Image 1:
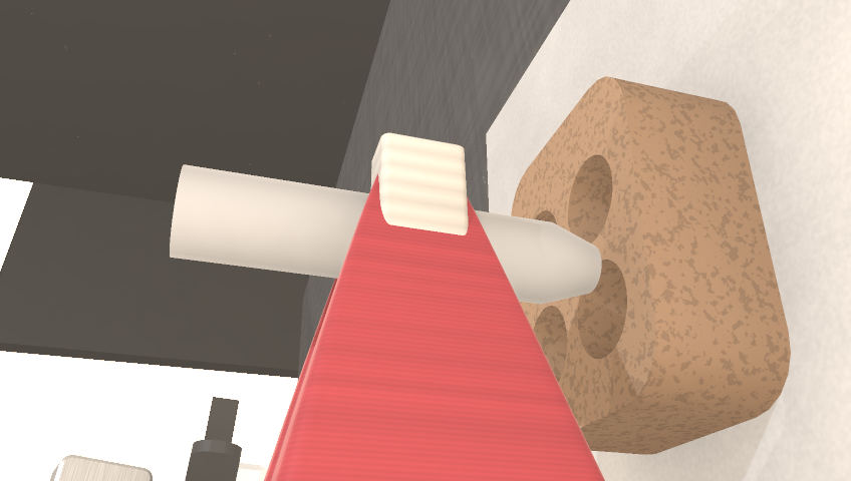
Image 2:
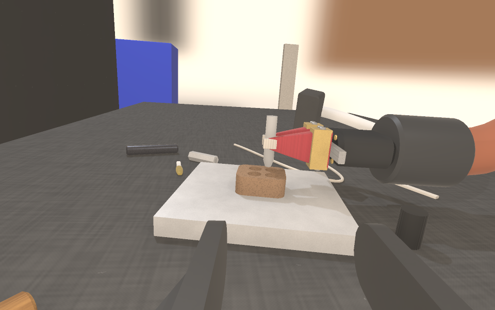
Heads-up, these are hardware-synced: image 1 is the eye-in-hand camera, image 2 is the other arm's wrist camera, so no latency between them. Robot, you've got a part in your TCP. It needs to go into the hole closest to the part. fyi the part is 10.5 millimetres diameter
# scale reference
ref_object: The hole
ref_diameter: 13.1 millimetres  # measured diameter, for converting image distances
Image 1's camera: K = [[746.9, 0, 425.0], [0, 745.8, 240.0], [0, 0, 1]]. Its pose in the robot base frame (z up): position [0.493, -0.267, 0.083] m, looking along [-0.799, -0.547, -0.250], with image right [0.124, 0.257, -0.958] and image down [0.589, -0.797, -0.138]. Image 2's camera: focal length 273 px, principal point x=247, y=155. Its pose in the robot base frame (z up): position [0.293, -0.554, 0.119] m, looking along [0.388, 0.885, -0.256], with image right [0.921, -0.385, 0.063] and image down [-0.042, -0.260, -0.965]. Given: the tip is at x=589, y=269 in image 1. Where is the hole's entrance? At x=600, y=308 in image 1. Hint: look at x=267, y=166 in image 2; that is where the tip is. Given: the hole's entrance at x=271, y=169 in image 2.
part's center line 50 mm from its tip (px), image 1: x=187, y=212
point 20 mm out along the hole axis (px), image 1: x=456, y=290
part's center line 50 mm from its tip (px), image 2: x=272, y=117
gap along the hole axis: 3 mm
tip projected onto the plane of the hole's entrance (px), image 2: x=267, y=168
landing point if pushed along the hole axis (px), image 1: x=609, y=272

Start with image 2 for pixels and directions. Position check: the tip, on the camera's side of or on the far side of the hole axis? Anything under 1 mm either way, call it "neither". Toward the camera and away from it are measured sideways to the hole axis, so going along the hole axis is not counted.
far side

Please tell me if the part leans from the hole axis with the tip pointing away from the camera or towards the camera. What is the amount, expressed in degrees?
0.0°

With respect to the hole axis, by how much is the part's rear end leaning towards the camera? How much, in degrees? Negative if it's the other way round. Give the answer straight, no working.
0.0

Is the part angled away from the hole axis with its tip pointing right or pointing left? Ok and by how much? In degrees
0.0°

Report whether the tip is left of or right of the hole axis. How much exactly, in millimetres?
left, 4 mm

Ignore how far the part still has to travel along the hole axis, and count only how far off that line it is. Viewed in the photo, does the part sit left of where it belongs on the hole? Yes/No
Yes
